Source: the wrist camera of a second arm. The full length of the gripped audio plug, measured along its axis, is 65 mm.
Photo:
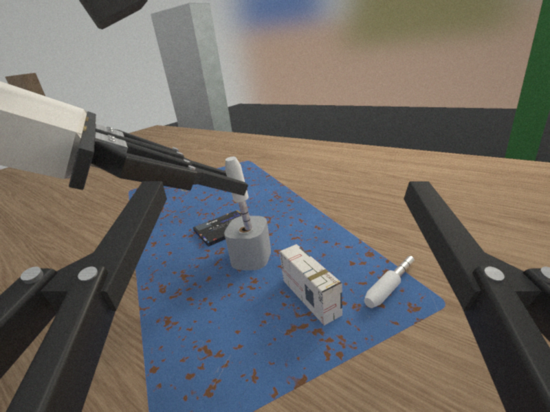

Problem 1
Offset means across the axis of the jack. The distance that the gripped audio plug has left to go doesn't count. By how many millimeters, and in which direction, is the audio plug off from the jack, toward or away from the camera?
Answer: 5 mm toward the camera
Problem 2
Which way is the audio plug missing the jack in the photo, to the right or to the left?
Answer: It's missing it to the right.
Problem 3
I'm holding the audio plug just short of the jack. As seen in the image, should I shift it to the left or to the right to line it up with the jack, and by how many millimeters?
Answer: To the left, 3 mm
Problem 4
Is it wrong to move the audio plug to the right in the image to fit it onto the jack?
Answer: Yes
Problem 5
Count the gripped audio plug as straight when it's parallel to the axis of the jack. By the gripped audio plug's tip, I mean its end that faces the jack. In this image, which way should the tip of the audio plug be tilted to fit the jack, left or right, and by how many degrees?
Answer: Left, 4 degrees
